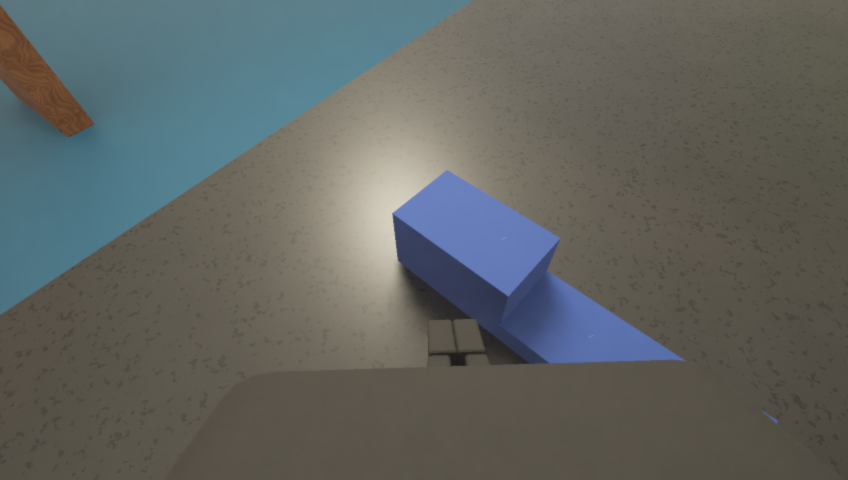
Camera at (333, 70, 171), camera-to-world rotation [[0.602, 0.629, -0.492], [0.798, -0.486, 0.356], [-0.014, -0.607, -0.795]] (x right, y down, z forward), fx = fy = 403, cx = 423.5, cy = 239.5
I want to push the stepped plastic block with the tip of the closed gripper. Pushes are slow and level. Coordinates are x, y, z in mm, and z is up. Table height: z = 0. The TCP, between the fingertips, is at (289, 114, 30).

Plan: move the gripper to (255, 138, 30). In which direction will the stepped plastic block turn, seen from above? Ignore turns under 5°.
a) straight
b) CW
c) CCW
b
